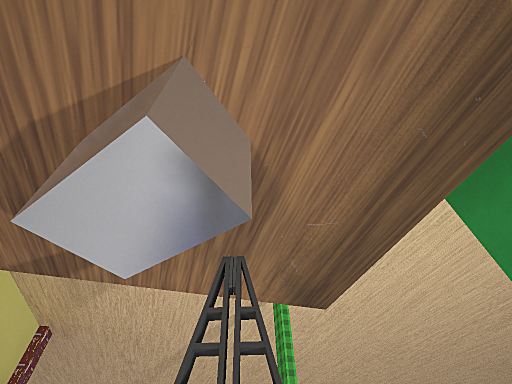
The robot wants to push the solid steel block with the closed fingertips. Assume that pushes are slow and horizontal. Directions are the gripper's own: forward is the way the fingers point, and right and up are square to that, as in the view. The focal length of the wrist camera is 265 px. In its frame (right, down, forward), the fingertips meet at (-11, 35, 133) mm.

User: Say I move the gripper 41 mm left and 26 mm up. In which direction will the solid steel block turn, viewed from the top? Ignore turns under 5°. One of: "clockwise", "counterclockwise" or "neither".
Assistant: clockwise

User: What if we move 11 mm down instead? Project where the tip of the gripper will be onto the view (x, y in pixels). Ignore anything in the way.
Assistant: (235, 272)

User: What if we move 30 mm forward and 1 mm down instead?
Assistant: (235, 218)
